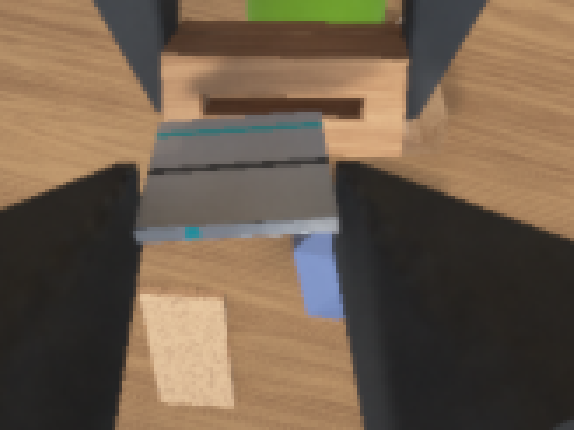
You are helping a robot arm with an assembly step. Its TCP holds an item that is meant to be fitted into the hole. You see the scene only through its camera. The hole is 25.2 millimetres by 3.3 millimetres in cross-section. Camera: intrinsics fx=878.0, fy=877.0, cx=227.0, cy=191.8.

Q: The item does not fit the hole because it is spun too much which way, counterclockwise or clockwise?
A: counterclockwise

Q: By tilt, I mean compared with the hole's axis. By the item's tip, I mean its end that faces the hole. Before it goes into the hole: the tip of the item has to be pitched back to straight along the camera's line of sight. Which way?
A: Away from the lens

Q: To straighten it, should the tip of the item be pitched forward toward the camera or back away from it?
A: The tip should be pitched back away from the camera.

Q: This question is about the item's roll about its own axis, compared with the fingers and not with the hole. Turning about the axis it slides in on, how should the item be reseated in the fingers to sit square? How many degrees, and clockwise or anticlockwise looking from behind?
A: 4 degrees clockwise

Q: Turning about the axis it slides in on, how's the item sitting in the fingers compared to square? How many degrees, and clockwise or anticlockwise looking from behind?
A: 4 degrees anticlockwise

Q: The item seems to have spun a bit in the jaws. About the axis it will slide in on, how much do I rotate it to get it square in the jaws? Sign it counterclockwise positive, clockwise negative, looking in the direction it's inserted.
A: -4°

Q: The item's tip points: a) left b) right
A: a

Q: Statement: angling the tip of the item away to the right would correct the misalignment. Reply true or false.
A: true

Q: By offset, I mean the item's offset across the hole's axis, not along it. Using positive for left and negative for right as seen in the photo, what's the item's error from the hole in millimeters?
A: +6 mm
